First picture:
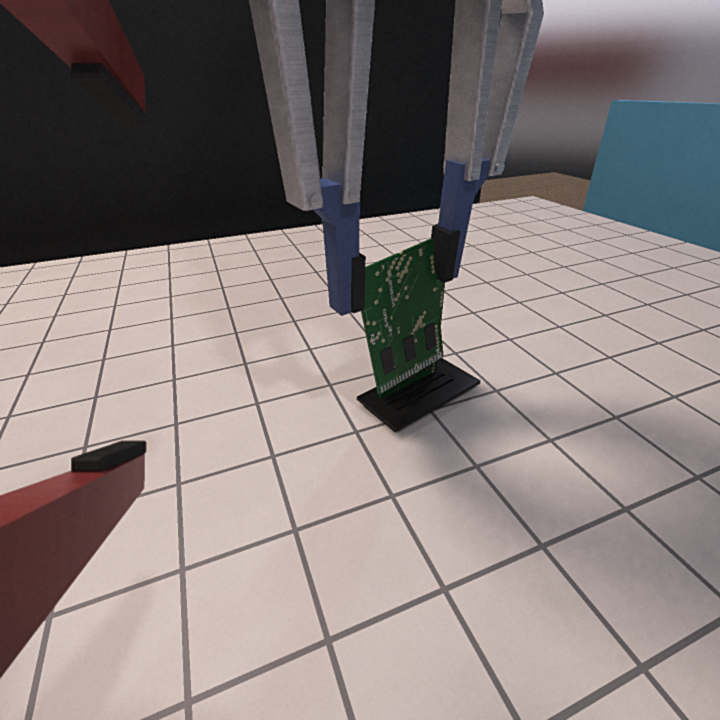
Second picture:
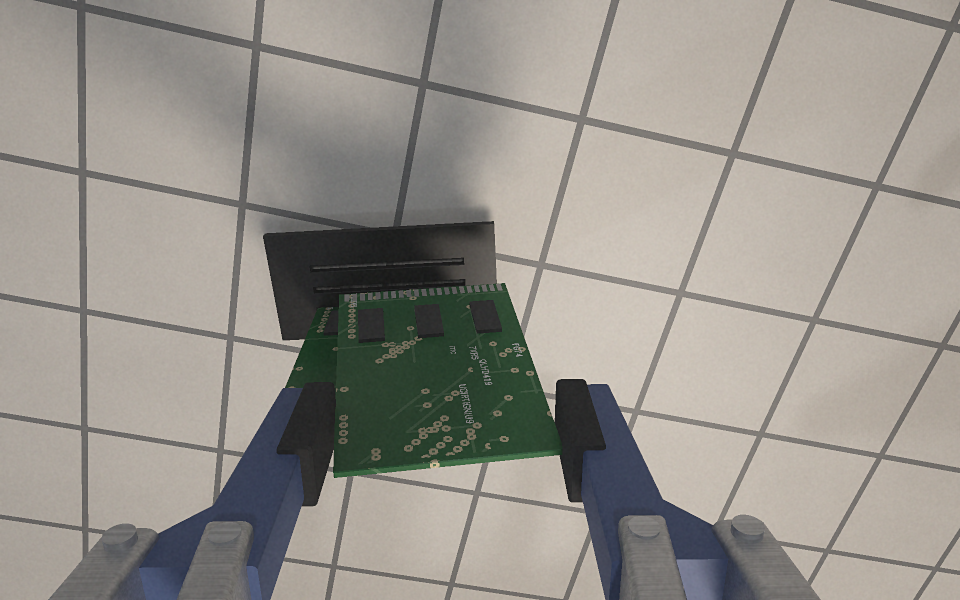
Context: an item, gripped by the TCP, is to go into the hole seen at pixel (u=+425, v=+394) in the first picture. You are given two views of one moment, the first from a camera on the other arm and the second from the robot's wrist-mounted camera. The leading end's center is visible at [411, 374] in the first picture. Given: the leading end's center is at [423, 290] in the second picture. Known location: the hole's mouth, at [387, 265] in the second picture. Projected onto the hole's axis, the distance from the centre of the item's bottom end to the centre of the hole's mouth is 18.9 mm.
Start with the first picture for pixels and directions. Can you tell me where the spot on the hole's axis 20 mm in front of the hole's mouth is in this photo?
[427, 364]

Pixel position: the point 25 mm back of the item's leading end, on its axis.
[406, 333]

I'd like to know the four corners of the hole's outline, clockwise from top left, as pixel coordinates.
[394, 409], [451, 378], [453, 380], [397, 411]

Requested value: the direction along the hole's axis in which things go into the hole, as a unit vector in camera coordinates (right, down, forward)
[0.02, 0.83, 0.56]

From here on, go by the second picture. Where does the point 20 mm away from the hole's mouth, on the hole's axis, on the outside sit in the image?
[379, 294]

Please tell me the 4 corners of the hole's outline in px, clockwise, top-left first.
[310, 266], [463, 258], [463, 264], [311, 272]

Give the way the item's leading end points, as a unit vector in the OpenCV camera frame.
[-0.15, -0.51, 0.85]

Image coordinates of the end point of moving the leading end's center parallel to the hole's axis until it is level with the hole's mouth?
[426, 263]

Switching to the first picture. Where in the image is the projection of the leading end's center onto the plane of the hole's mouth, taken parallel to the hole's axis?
[410, 402]

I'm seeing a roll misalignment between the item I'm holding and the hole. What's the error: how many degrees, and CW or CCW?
3° CW

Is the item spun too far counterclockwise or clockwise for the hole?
Clockwise

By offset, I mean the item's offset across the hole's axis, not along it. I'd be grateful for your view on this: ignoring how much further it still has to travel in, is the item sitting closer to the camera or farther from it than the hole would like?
closer

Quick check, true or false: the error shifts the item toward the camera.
True

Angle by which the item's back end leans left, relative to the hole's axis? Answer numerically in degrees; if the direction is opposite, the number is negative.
9

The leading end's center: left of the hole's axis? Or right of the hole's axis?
Left

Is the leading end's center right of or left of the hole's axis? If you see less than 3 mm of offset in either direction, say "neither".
Left
